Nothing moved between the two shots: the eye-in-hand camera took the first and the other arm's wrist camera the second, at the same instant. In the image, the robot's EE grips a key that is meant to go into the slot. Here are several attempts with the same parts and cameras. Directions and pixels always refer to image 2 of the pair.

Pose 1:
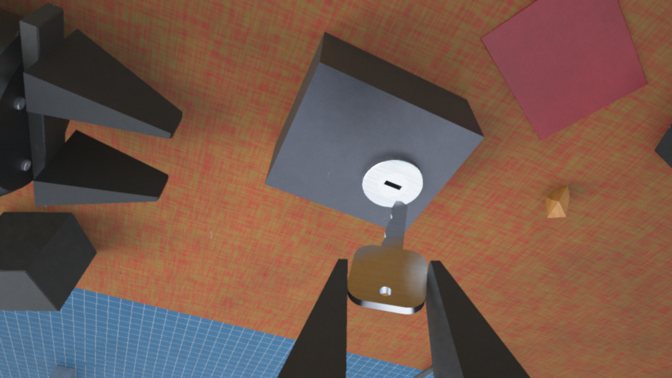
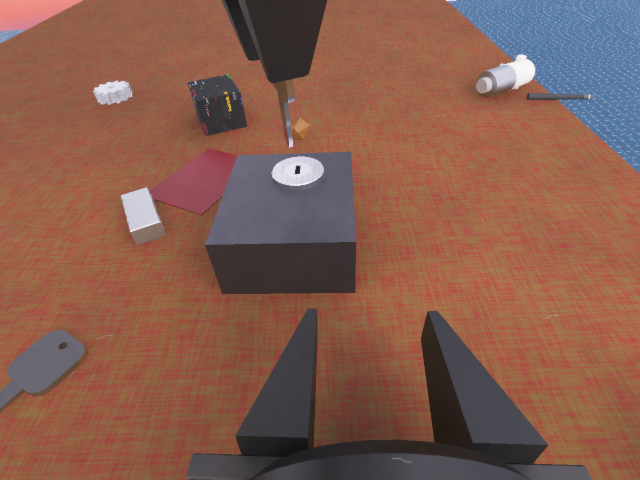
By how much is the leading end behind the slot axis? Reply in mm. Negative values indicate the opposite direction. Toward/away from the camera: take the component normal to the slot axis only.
0
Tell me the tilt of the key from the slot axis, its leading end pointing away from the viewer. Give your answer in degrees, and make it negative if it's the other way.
+11
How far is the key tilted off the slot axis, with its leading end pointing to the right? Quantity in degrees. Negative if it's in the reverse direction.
+1
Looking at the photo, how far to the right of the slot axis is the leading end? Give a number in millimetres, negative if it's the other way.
-3
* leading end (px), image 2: (290, 145)
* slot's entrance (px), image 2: (297, 169)
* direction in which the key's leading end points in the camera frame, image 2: [0.06, 0.59, 0.80]

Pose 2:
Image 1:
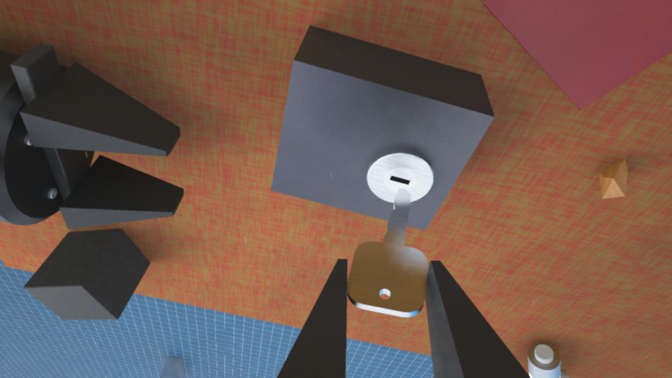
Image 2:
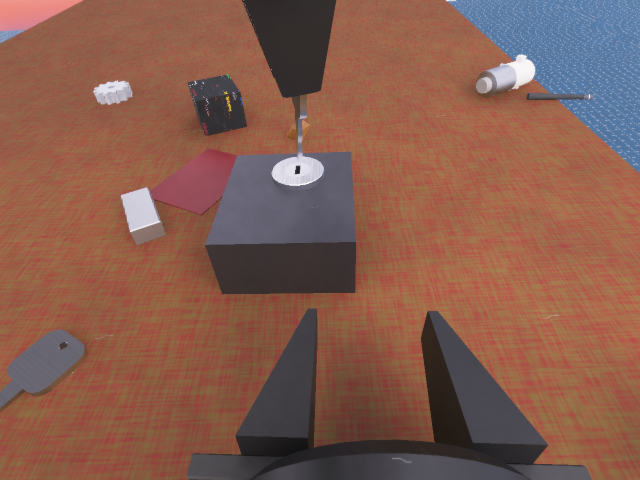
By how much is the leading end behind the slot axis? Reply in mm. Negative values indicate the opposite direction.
+1
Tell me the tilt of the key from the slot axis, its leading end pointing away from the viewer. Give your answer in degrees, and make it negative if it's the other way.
+6
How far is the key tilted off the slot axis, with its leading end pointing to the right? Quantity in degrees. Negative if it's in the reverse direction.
-4
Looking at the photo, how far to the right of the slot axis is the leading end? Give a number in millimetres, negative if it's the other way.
+2
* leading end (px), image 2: (299, 161)
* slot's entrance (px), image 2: (297, 169)
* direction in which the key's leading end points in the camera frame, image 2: [-0.02, 0.67, 0.74]

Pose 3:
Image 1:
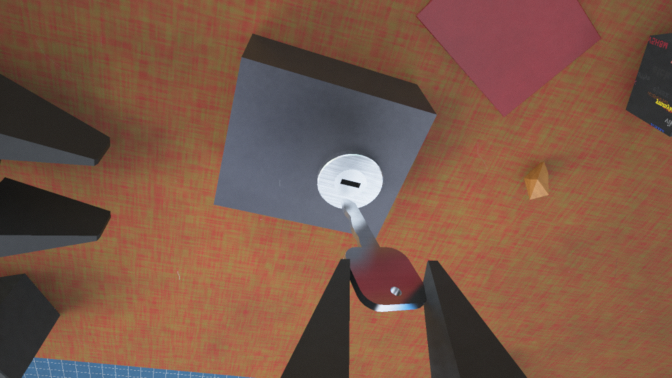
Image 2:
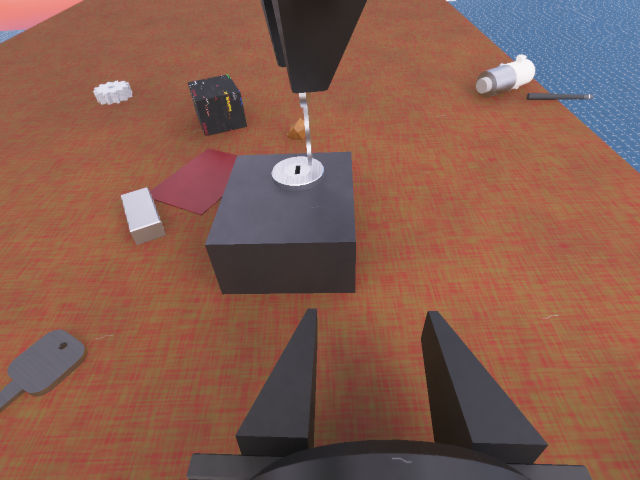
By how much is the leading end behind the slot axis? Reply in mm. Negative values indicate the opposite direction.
-2
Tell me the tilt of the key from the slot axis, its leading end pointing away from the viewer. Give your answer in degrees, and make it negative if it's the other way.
-15
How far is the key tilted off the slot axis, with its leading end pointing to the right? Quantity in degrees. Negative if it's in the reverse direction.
-1
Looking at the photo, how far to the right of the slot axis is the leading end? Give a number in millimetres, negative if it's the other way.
+7
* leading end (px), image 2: (310, 165)
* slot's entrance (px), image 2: (297, 169)
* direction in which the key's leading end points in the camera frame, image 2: [0.06, 0.89, 0.45]

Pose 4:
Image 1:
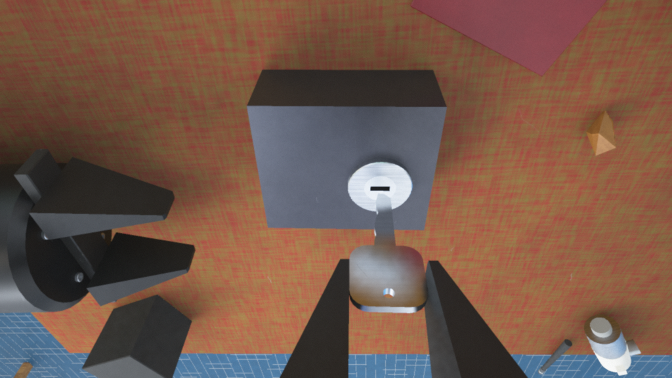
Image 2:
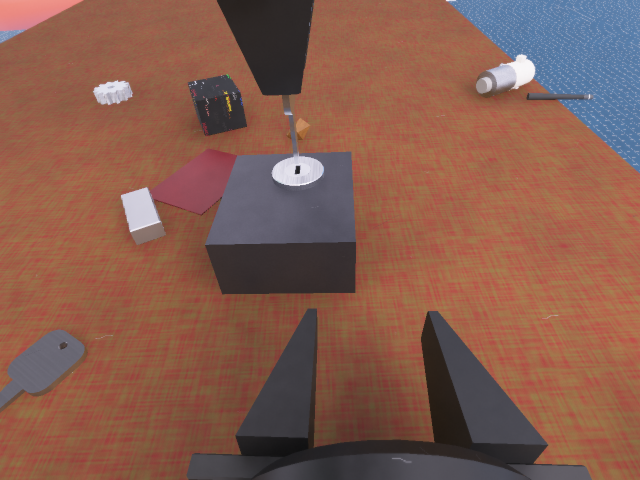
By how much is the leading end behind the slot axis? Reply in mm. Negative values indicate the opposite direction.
0
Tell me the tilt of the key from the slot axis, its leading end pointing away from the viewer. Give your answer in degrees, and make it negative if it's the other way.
0
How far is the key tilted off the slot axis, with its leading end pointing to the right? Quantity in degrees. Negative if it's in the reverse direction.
0
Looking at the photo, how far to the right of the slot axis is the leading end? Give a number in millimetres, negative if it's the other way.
0
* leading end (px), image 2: (296, 162)
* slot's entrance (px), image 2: (297, 169)
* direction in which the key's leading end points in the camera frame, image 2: [0.06, 0.74, 0.67]

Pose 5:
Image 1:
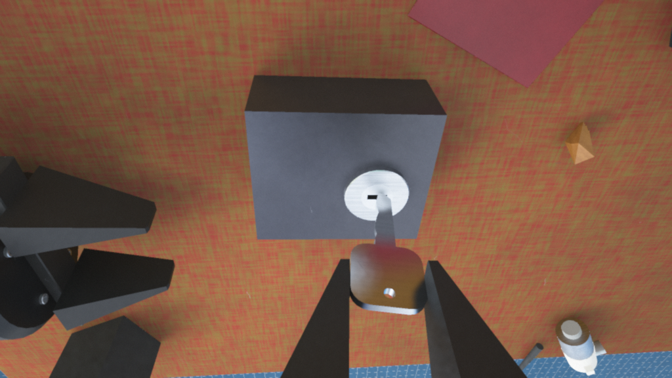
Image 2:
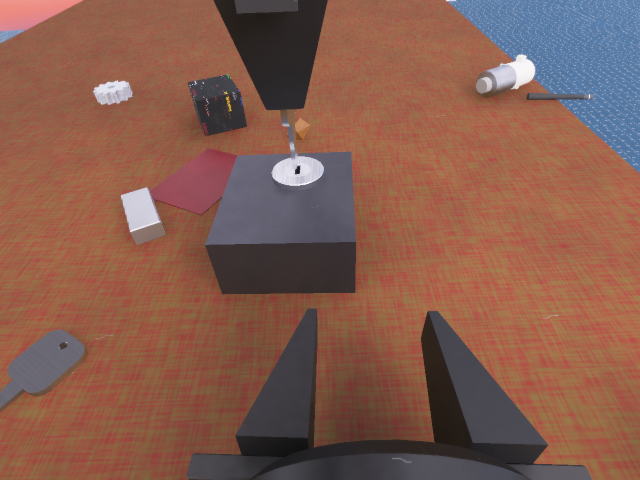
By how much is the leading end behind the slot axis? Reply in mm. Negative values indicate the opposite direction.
+2
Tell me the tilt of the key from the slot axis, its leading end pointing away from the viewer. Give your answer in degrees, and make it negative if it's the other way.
+5
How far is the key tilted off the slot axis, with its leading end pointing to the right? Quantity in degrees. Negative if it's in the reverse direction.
-1
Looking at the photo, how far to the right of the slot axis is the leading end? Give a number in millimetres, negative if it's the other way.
-1
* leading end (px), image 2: (294, 167)
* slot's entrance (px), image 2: (297, 169)
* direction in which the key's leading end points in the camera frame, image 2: [0.02, 0.67, 0.74]
